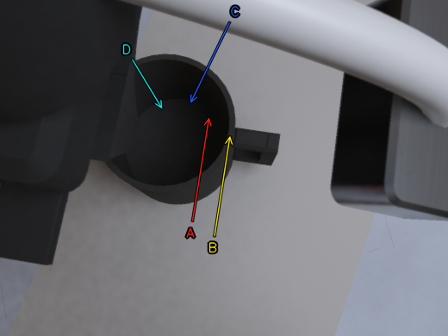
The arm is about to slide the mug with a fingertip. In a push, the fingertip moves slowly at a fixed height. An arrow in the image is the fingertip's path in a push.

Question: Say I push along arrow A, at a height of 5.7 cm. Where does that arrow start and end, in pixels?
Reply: From (192, 221) to (208, 118)

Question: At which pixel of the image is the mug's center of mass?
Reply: (182, 140)

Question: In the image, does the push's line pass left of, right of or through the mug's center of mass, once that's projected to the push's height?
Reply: Right of it

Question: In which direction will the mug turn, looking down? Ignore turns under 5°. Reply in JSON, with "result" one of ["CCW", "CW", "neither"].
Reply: {"result": "CCW"}
